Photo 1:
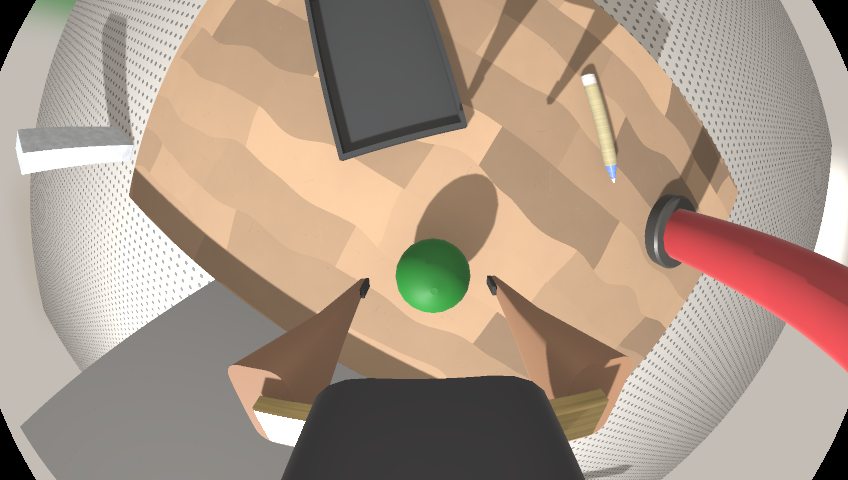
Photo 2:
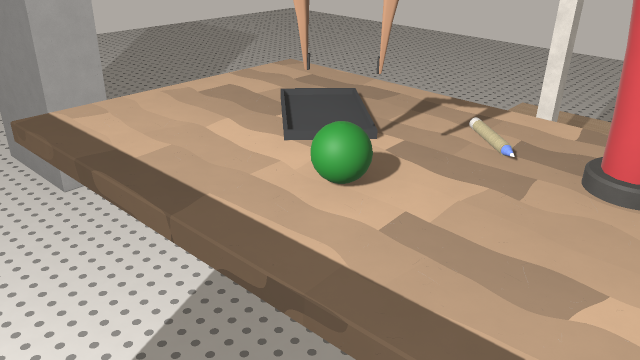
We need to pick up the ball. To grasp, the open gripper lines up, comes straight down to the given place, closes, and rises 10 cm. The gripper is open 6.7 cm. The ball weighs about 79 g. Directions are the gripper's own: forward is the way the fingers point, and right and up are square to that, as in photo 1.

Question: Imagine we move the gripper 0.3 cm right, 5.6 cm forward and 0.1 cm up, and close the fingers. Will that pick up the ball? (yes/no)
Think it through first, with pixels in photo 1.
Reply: Open fingertips: [387, 251] and [476, 249]
Their height above the table: 5.2 cm
Way in: clear.
Between the pads: nothing. They close 0.2 cm to the side of it.
Answer: no
